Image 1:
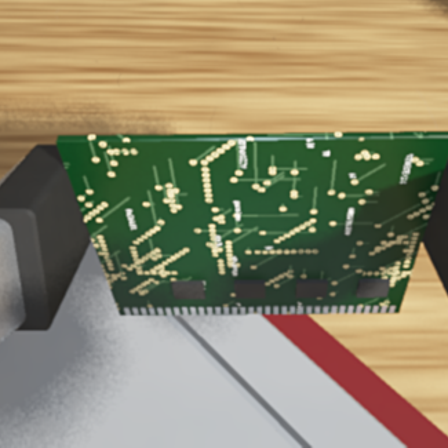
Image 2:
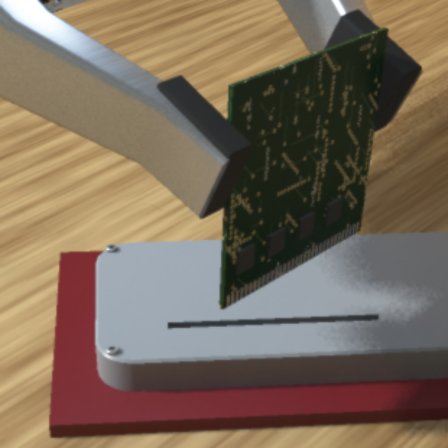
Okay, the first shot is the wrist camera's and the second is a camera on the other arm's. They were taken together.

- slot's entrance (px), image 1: [244, 388]
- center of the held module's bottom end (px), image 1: [259, 311]
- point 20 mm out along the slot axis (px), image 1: [245, 355]
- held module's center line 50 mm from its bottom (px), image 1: [255, 183]
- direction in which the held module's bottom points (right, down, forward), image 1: [0.02, 0.70, 0.71]
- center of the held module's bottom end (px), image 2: [294, 267]
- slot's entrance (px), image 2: [274, 321]
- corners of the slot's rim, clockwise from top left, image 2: [167, 322], [379, 314], [381, 320], [167, 328]
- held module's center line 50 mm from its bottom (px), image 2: [310, 103]
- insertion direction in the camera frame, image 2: [0.00, 0.75, 0.67]
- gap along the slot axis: 25.3 mm
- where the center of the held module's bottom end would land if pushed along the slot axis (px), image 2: [289, 335]
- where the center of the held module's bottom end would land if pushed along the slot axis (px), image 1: [255, 356]
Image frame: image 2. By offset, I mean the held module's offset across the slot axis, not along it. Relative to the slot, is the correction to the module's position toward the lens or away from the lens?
Away from the lens
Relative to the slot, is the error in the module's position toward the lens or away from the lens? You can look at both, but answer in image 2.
Toward the lens
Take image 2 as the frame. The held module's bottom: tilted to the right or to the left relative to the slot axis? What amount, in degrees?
left, 1.1°
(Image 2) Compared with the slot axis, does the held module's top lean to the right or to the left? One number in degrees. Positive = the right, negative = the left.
+1.1
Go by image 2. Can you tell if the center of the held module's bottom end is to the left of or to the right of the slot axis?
right
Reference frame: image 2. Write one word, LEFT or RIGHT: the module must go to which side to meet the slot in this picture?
LEFT
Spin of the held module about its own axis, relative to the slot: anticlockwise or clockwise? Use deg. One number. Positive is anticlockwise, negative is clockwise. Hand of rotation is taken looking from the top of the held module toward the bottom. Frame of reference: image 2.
+44.1
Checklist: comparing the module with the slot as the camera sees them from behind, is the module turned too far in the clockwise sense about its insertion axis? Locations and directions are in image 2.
No
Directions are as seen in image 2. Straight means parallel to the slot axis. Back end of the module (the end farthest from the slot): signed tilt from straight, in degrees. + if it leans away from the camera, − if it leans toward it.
2.6°
